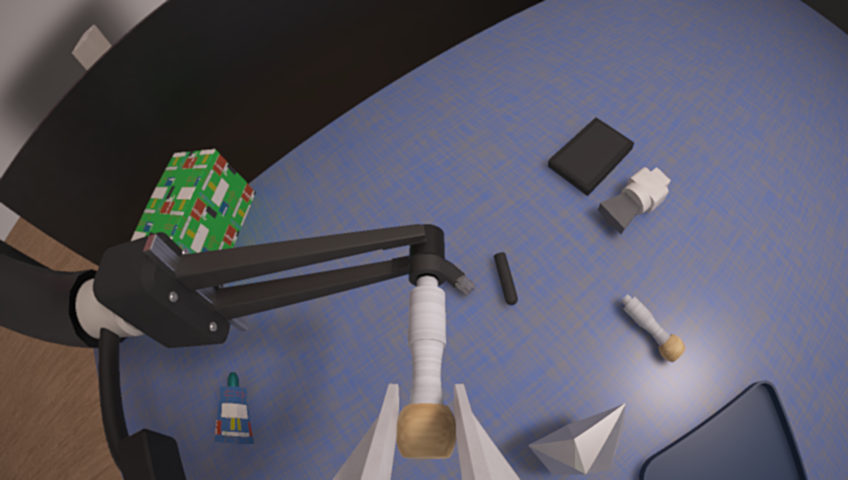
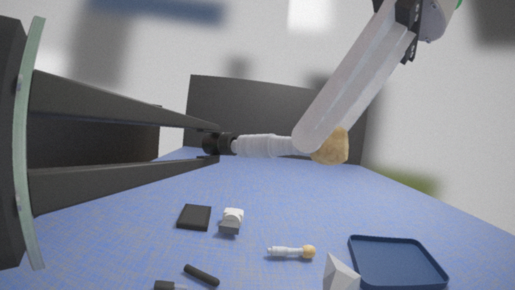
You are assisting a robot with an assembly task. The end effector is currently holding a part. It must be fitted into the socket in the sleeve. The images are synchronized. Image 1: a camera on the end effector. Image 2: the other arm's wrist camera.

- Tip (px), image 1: (427, 281)
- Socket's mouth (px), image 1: (427, 279)
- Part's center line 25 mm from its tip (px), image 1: (426, 337)
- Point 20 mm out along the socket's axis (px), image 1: (427, 323)
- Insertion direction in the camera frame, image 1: [0.00, -0.79, 0.61]
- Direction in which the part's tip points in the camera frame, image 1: [0.01, -0.78, 0.62]
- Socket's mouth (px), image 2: (234, 143)
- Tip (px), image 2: (234, 146)
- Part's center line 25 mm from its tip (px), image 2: (268, 146)
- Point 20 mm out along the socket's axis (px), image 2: (260, 143)
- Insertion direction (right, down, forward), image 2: [-0.86, 0.00, 0.51]
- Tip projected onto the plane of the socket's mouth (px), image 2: (234, 146)
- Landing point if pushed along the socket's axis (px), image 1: (427, 281)

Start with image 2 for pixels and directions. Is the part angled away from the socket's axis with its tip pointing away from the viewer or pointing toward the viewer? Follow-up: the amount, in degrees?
0°

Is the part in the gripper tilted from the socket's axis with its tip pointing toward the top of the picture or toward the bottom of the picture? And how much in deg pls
1° down

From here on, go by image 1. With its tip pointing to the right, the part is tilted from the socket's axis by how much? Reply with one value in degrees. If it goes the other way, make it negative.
0
